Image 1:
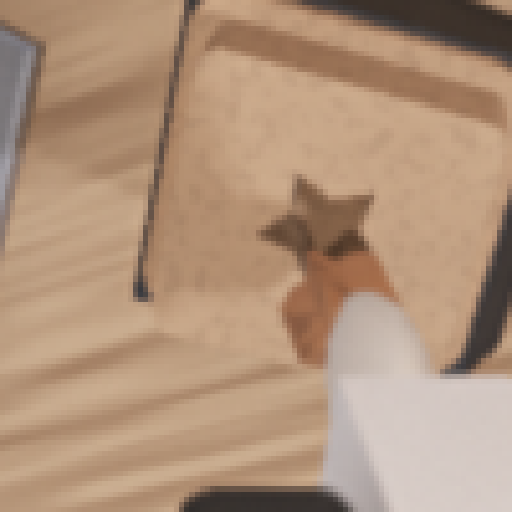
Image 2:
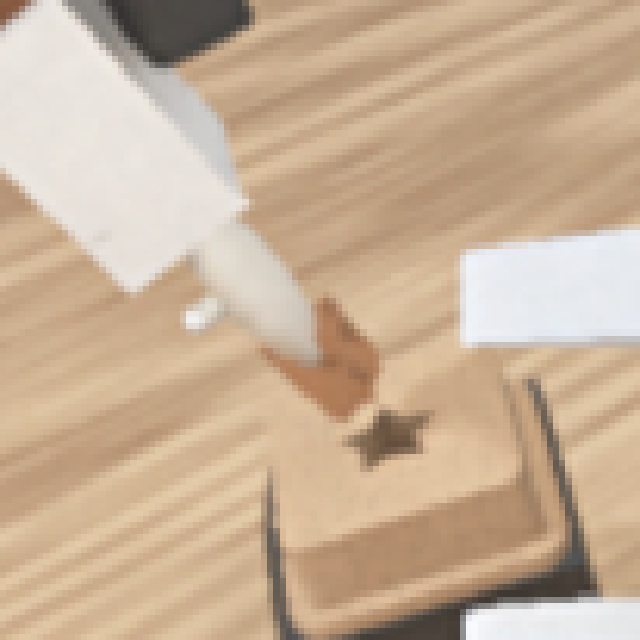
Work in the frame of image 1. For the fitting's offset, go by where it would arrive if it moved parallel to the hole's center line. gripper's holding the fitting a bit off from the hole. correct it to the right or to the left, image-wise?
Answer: to the left
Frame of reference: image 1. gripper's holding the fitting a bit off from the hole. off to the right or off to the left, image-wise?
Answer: to the right
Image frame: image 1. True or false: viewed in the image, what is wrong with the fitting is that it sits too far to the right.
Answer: True
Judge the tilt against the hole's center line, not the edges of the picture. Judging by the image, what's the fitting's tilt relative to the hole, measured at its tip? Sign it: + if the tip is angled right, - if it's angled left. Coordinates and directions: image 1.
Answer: -18°
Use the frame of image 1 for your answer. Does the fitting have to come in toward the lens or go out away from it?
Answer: in
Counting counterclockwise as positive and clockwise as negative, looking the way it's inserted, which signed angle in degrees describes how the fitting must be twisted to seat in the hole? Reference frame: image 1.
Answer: -5°
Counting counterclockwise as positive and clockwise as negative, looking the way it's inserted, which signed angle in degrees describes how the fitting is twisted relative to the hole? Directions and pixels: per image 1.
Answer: 5°
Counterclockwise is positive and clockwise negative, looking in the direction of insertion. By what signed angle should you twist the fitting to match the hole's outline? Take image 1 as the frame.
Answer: -5°
